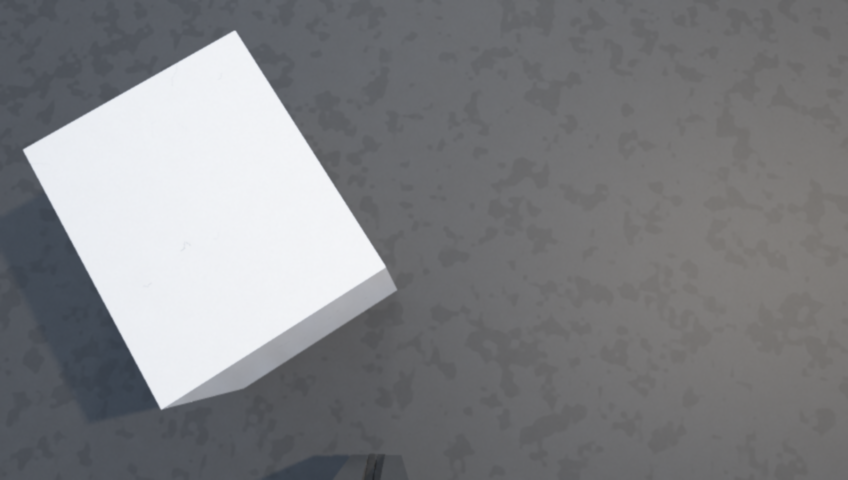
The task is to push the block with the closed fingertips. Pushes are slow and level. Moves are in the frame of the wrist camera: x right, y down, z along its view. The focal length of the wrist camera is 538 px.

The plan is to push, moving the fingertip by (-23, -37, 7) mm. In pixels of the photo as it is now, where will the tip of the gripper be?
(282, 300)

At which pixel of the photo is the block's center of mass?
(239, 231)

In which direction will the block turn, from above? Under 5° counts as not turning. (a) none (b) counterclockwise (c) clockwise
a

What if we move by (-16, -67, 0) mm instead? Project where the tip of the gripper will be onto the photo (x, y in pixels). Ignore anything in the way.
(305, 169)

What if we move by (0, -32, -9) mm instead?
(373, 333)

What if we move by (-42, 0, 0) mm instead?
(188, 471)
